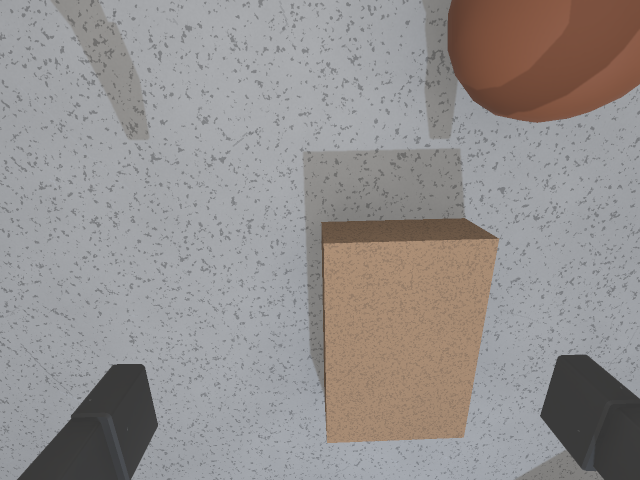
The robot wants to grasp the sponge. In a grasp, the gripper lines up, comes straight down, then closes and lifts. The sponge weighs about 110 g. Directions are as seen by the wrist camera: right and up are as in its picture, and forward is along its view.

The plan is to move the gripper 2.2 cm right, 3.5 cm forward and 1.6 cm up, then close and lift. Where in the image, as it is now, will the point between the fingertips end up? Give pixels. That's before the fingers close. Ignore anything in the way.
[403, 302]

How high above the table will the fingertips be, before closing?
2.4 cm

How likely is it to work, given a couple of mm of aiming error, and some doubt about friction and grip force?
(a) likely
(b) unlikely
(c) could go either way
c
